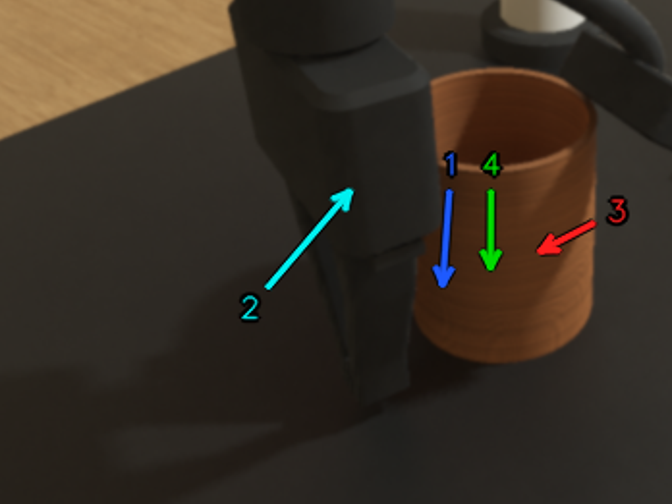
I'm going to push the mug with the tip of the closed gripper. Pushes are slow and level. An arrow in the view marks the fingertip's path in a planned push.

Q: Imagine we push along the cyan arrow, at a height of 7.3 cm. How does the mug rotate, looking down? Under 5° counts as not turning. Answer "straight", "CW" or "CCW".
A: CW
